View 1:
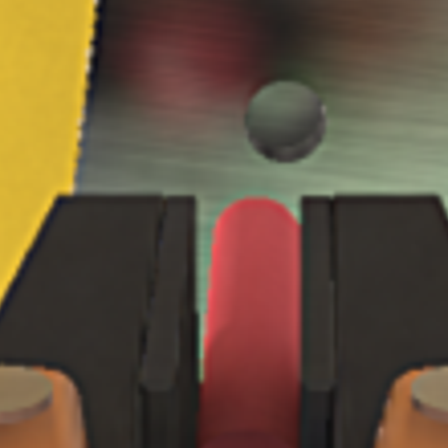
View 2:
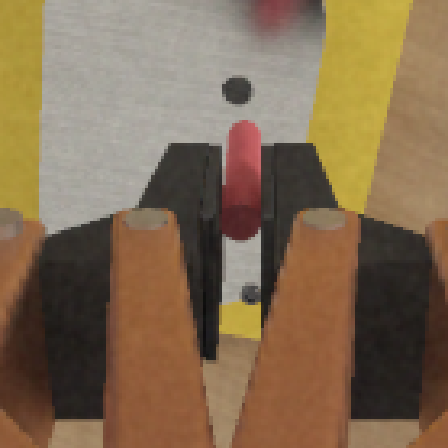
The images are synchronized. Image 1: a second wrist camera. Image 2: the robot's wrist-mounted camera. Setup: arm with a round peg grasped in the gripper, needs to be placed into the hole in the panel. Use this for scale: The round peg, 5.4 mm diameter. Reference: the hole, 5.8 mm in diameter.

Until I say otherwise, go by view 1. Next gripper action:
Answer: Tilt the round peg's back end 4° to the right and 6° toward the top of the picture, pivoting on its tip. Move the round peg 3.4 mm to the right and 2.2 mm toward the top of the picture. Then push it straight in.
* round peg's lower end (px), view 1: [257, 238]
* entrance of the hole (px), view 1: [285, 122]
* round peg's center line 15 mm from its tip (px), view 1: [253, 332]
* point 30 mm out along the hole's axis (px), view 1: [320, 227]
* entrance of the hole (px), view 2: [237, 90]
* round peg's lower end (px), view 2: [244, 136]
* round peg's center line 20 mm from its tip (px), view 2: [242, 183]
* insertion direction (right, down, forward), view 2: [0.07, -0.50, 0.87]
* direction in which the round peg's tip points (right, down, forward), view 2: [0.00, -0.40, 0.92]
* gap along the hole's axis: 23.7 mm
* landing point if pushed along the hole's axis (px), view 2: [255, 80]
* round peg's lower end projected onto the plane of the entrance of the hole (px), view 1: [238, 154]
